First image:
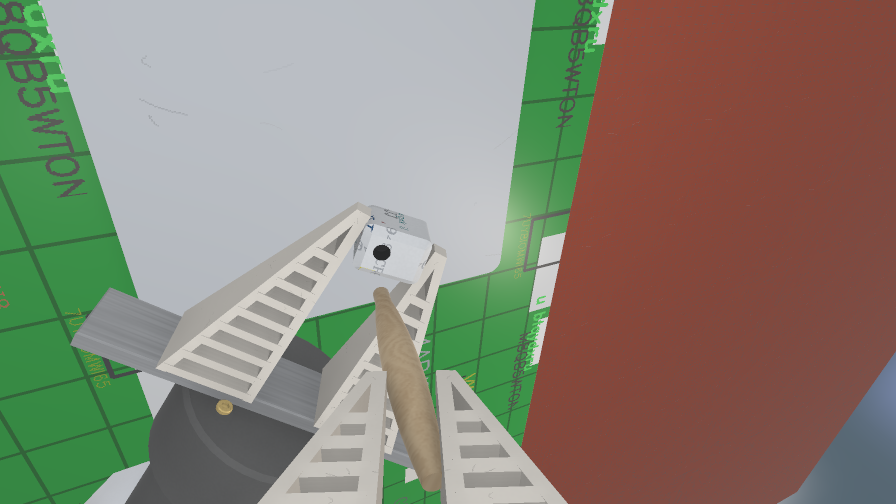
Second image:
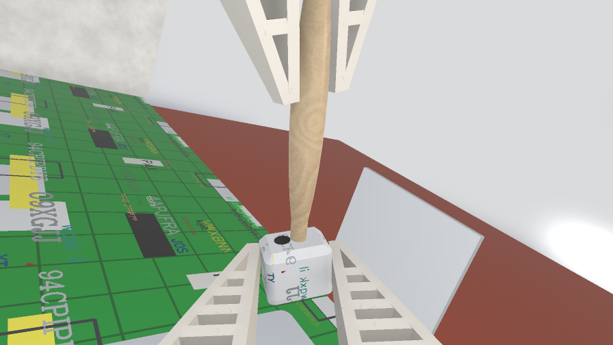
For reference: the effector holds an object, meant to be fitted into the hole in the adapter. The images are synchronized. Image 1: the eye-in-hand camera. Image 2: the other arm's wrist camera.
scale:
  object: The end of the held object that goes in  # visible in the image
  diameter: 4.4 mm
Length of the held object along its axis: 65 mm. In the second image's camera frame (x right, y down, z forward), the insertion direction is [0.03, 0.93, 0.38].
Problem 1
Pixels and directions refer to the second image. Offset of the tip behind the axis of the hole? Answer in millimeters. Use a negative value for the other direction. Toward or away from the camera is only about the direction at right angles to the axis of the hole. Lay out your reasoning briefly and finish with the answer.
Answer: The second image: tip at (298, 238), hole at (282, 240)
The first image: tip at (380, 293), hole at (381, 252)
Let g be the gap along the axis, d the offset away from the second image's camera, and s the offset to the right in the second image
s ≈ 4.5 mm
In the second image it looks 0.1 mm out along the axis: 0.85 g + 0.53 d - 0.01 s = 0.1
In the first image it looks 11.2 mm out along the axis: 0.45 g - 0.77 d + 0.46 s = 11.2
Solving: g = 5.5 mm, d = -8.6 mm
Final answer: -8.6

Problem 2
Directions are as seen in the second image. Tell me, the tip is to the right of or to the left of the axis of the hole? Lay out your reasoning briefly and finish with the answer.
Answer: Tip at (298, 238), hole at (282, 240)
Gap along the axis ≈ 5.6 mm
Pushed straight in, it lands at (299, 255)
Its miss has a component of 15.8 px to the right
Scale that way ≈ 3.53 px/mm
Offset = 15.8 / 3.53 = 4.5 mm
Final answer: right

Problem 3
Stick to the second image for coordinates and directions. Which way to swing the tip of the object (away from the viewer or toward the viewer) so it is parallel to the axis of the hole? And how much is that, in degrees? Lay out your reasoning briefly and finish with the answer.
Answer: If it were straight, the object would be seen about 58° from end-on
It's seen about 62° from end-on
Its tail end leans 62 - 58 = 4° away from the viewer, so its tip points toward the viewer
Final answer: away, 4°
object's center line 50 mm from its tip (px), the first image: (417, 422)
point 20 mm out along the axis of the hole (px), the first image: (382, 289)
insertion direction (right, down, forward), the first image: [-0.12, -0.45, 0.89]
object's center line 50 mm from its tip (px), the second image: (313, 41)
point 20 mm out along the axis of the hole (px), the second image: (278, 177)
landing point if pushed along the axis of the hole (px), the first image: (380, 283)

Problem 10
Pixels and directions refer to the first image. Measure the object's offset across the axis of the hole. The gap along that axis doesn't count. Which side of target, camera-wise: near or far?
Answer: Far.

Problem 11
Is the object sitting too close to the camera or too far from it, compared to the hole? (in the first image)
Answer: Too far
